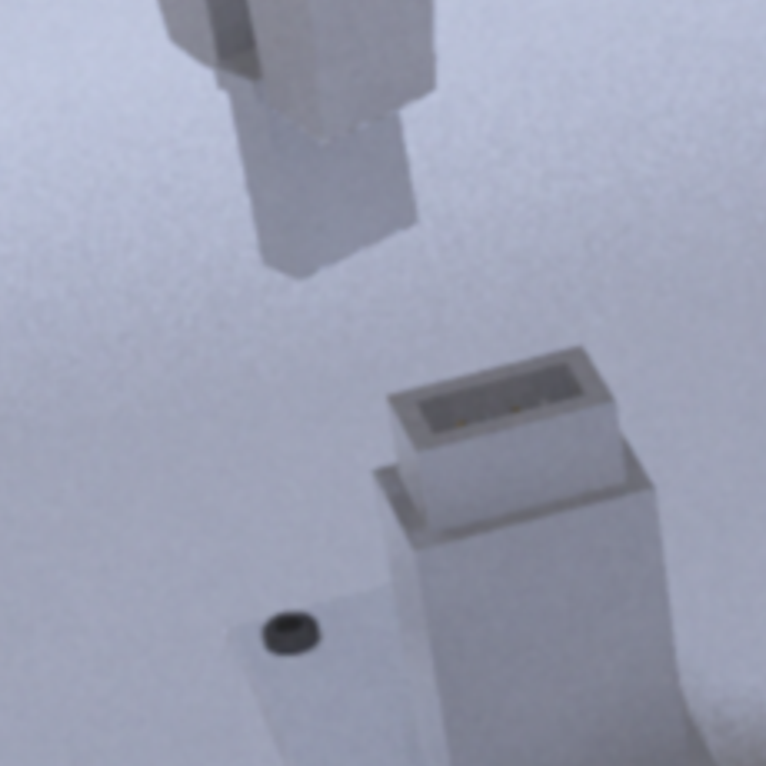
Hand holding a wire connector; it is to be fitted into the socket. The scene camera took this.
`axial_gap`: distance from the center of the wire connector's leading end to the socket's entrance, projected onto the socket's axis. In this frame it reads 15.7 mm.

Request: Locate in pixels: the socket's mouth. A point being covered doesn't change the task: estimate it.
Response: (500, 398)

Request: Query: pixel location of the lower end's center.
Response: (341, 245)

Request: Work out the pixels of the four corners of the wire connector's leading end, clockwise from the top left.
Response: (262, 267), (383, 208), (419, 224), (298, 283)

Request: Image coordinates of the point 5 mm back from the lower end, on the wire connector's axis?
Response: (331, 191)

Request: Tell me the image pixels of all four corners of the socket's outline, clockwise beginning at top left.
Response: (415, 401), (566, 362), (586, 394), (433, 434)

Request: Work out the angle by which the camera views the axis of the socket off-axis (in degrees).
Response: 58°

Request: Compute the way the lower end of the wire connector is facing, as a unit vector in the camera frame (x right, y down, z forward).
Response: [0.10, 0.80, 0.59]

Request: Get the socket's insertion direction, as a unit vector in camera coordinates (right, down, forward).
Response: [0.07, 0.76, 0.64]

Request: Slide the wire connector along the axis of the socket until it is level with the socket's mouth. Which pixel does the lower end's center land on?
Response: (369, 402)

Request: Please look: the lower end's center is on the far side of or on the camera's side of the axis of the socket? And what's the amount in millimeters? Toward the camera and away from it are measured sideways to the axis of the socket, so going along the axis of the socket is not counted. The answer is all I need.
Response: Far side, 2.4 mm

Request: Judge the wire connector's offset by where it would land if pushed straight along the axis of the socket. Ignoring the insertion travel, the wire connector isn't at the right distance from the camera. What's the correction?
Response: Bring it closer to the camera.

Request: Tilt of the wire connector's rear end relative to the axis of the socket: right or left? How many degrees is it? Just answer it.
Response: Left, 1°

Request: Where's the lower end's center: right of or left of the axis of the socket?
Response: Left

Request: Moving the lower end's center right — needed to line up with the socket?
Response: Yes

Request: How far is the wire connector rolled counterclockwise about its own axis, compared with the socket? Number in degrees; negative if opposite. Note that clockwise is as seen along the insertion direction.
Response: 24

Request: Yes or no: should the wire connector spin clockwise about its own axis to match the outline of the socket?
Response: Yes

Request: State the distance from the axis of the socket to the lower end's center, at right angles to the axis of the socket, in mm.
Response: 11.5 mm
